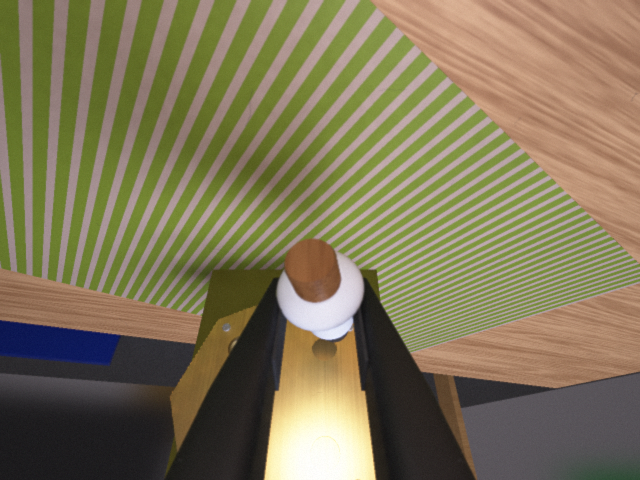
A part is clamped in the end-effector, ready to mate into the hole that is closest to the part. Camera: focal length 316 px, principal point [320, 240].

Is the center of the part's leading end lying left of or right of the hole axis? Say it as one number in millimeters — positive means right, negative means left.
4.5

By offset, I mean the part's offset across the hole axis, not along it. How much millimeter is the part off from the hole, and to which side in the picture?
4.5 mm to the right
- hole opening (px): [324, 347]
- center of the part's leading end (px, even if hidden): [334, 328]
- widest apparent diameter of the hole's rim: 25 px
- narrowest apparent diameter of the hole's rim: 25 px

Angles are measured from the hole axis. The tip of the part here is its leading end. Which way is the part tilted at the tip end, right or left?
Right

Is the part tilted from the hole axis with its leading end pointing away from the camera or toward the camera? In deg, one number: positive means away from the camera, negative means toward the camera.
2

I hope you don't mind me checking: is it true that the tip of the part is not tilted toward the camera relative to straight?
Yes

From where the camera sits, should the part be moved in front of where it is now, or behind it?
in front
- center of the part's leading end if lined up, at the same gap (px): [325, 330]
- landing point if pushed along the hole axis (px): [332, 346]
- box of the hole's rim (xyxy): [312, 335, 336, 360]
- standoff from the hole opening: 26.5 mm
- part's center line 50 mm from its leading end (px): [317, 280]
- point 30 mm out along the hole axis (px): [325, 327]
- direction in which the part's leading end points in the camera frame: [0.16, 0.56, 0.81]
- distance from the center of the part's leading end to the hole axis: 4.7 mm
